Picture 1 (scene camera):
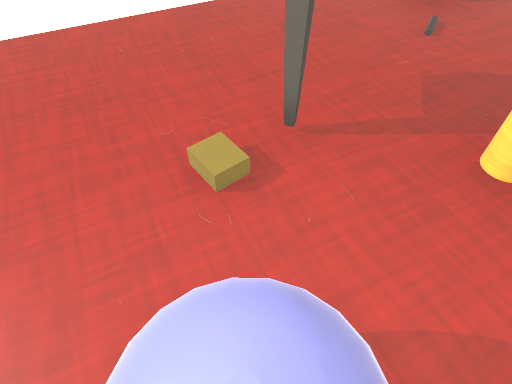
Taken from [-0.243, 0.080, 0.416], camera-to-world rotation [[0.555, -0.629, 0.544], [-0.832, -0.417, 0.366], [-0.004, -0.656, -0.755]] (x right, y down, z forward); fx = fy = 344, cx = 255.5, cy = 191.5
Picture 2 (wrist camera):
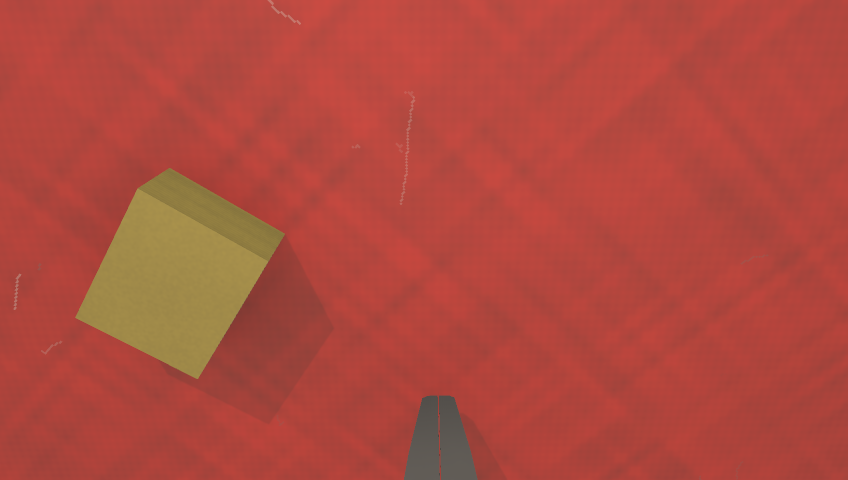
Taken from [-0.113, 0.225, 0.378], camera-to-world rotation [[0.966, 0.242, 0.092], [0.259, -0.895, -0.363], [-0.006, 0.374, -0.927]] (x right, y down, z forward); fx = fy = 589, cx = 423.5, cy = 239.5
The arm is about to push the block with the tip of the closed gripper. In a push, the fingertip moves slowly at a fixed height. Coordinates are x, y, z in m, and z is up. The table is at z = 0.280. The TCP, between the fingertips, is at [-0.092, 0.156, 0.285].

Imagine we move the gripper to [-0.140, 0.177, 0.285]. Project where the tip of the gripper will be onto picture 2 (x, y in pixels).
[201, 247]

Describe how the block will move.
It slides, and turns counterclockwise by about 35° (seen from above).
